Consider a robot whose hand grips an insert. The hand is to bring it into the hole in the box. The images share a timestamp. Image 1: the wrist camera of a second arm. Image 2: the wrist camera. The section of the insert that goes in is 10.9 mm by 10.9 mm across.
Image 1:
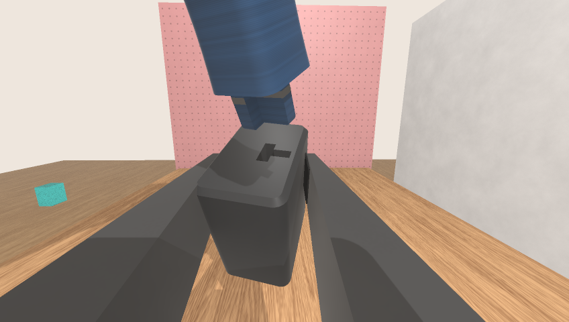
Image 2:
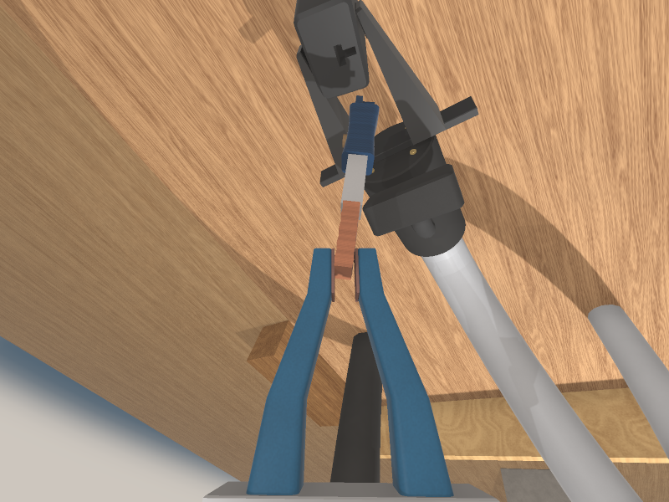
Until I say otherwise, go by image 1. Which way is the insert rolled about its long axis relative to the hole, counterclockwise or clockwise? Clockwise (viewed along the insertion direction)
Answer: clockwise
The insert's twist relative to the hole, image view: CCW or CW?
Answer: CW
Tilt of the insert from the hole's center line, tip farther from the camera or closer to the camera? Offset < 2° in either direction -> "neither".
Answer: neither
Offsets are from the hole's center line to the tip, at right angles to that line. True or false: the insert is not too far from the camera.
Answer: True
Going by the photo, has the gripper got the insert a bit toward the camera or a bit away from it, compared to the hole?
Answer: A bit toward the camera, 19.4 mm.
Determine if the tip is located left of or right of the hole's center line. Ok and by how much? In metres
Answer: right, 0.0001 m
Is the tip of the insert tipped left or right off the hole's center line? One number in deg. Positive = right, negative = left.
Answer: 10
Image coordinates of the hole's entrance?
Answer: x=275, y=152
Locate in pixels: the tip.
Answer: x=273, y=119
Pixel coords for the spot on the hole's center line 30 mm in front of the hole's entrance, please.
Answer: x=269, y=70
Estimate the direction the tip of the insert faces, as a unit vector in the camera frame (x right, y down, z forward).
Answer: [0.21, 0.76, 0.62]
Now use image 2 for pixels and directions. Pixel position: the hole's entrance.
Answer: x=346, y=53
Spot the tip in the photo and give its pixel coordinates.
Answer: x=365, y=103
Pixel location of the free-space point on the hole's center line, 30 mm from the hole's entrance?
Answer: x=347, y=83
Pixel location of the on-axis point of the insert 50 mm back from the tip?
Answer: x=356, y=172
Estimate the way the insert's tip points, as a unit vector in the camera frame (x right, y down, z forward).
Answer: [0.14, -0.91, 0.39]
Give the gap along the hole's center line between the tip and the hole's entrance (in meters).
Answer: 0.0236 m
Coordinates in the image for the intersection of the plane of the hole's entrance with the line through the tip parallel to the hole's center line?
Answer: x=363, y=80
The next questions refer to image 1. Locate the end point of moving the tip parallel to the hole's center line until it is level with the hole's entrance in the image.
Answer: x=278, y=188
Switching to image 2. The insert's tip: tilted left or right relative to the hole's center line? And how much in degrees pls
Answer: right, 8°
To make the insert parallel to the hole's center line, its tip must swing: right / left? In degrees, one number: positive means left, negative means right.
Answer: 8
